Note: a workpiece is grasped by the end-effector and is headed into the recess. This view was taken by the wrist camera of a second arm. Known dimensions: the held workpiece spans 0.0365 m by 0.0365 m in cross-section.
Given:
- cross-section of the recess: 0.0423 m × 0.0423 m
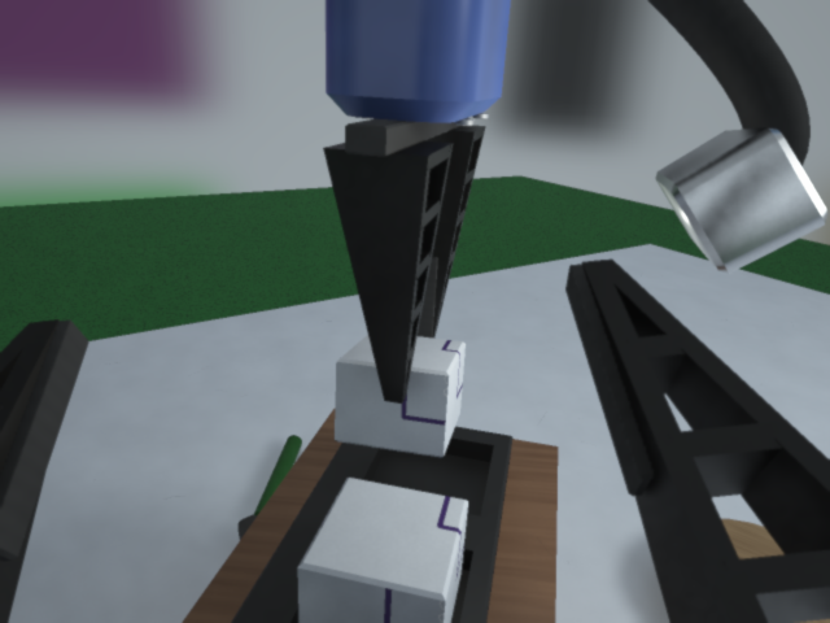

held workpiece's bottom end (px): (401, 427)
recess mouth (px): (430, 467)
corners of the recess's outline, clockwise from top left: (389, 427), (494, 445), (480, 516), (356, 492)
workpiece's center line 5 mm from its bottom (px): (402, 414)
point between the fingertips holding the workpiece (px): (412, 367)
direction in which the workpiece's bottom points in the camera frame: [-0.05, 0.97, 0.24]
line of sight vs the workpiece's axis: 65 deg
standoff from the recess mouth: 16.8 mm
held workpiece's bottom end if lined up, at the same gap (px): (433, 427)
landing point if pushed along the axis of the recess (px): (399, 467)
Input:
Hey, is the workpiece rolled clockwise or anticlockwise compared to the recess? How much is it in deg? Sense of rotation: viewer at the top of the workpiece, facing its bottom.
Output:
0 deg
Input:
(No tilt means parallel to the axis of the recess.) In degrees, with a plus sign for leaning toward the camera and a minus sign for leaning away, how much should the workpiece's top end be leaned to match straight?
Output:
+8°
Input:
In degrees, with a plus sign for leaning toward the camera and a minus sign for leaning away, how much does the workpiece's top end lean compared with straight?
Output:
-8°
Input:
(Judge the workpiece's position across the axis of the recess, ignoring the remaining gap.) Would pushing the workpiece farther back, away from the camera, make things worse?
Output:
No
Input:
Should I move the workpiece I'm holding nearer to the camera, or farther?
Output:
I should move it farther.
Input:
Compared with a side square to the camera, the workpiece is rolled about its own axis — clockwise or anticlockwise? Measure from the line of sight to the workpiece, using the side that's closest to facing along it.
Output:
clockwise
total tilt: 8 deg
